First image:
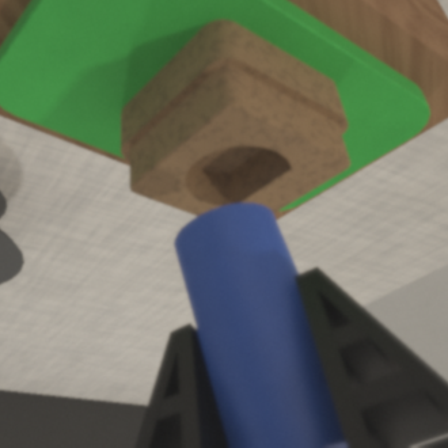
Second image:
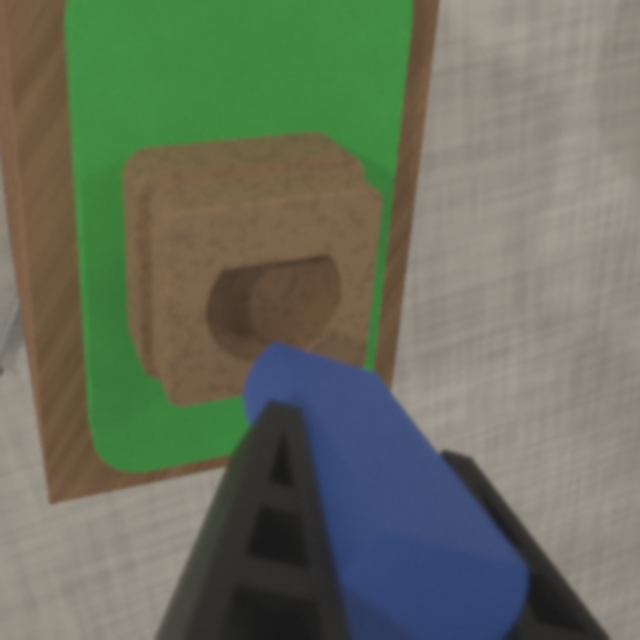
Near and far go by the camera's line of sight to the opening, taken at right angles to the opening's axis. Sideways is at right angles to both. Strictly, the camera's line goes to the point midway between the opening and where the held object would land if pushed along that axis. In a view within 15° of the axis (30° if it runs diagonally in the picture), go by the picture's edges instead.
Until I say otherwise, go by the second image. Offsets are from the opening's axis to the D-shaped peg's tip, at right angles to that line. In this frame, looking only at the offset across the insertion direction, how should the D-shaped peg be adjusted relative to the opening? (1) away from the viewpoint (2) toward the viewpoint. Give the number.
2
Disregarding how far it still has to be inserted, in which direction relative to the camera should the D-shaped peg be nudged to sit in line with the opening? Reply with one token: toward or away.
toward
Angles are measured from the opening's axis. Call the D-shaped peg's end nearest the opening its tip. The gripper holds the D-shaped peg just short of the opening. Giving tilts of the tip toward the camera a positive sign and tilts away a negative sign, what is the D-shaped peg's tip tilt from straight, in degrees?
-10.7°
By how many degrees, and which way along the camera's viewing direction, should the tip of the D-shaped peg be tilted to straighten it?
10.7° toward the camera
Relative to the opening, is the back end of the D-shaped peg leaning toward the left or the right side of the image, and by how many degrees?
Toward the left side, 1.8 degrees
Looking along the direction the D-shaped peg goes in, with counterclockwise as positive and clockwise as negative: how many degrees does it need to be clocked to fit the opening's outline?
23.5°
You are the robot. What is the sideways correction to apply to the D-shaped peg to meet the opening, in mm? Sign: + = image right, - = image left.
+3 mm
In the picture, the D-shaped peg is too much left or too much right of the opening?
Too much left
